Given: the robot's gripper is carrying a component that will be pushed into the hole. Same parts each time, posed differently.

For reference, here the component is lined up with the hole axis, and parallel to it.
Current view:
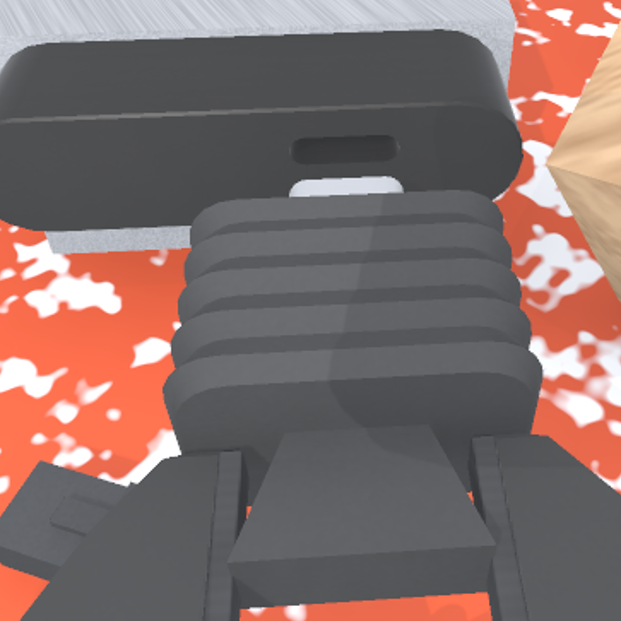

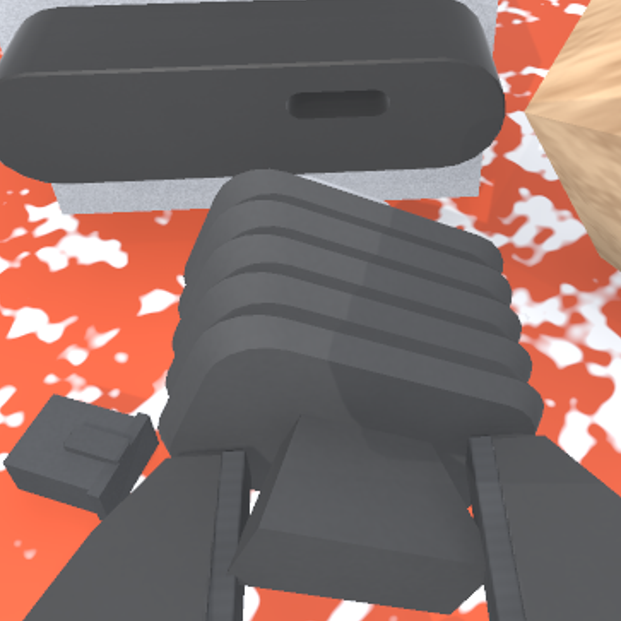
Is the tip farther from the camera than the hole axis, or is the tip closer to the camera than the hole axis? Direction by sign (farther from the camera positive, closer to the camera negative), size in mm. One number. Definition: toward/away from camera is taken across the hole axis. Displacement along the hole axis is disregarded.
2.3
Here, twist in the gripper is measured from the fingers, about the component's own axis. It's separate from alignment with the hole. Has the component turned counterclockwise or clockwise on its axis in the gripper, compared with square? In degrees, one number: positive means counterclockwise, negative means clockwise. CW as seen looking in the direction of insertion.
-26
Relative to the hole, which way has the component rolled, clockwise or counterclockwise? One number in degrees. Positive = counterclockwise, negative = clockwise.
-26
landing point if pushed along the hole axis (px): (338, 116)

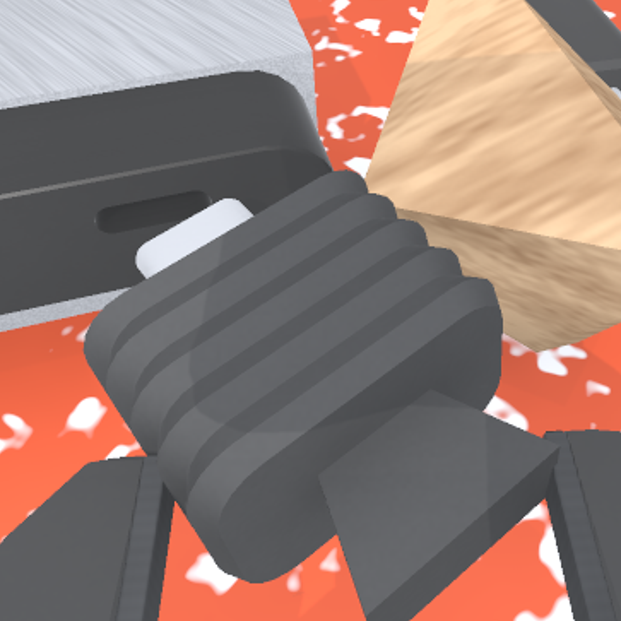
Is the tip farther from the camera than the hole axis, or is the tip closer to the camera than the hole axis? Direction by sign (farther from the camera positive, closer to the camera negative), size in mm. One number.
-4.2
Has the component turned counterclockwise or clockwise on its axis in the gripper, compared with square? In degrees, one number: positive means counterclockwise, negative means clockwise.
6
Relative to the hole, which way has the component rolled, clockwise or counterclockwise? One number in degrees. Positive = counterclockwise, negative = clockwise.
6
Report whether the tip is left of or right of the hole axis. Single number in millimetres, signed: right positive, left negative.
4.2
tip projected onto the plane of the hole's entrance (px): (179, 185)

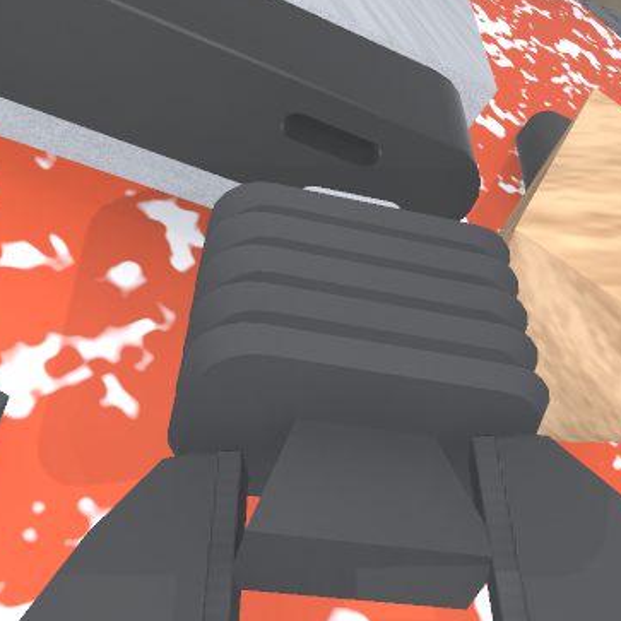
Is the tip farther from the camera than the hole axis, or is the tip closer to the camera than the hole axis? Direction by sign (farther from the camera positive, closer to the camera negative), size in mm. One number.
2.8
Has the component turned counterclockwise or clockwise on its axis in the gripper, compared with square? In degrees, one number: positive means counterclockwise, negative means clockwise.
-17
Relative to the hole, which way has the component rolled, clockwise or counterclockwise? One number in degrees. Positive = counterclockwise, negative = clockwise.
12
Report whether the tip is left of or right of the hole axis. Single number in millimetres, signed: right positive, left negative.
2.3
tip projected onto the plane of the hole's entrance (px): (347, 154)

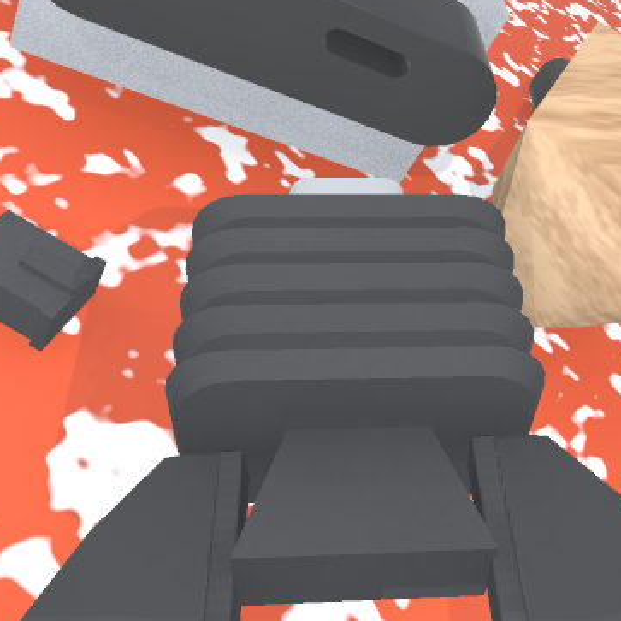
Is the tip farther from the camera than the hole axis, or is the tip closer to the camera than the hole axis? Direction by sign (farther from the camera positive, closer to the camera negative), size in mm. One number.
-0.4
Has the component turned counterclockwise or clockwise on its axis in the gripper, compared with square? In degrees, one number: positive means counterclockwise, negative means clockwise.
-3
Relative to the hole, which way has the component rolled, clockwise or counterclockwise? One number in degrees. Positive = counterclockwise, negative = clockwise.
24
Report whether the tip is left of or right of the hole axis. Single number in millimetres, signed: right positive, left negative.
-4.8
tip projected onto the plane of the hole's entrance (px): (340, 53)
